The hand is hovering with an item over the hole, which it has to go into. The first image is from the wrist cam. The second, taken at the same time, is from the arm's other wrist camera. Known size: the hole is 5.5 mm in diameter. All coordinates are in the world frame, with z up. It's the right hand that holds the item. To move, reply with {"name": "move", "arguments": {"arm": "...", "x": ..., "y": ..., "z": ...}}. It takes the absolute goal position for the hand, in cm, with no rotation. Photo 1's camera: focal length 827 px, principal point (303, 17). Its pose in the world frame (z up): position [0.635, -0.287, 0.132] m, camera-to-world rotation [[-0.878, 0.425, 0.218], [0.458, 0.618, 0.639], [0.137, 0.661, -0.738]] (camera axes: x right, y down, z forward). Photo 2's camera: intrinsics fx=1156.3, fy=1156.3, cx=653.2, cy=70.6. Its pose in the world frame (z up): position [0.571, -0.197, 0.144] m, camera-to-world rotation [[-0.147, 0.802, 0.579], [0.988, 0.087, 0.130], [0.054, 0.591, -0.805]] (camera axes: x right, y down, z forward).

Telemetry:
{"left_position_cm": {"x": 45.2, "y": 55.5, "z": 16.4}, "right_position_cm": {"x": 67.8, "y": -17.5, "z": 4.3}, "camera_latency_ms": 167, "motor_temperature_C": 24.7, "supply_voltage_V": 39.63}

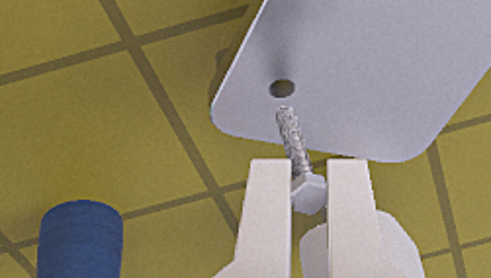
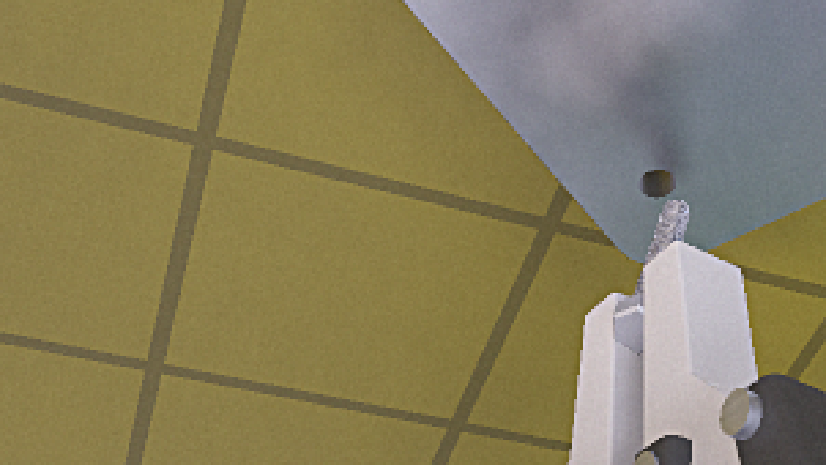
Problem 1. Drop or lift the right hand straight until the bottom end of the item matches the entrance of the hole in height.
{"name": "move", "arguments": {"arm": "right", "x": 67.8, "y": -17.5, "z": 3.9}}
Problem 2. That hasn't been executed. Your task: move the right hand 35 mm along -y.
{"name": "move", "arguments": {"arm": "right", "x": 67.8, "y": -21.0, "z": 4.3}}
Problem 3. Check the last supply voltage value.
39.63 V
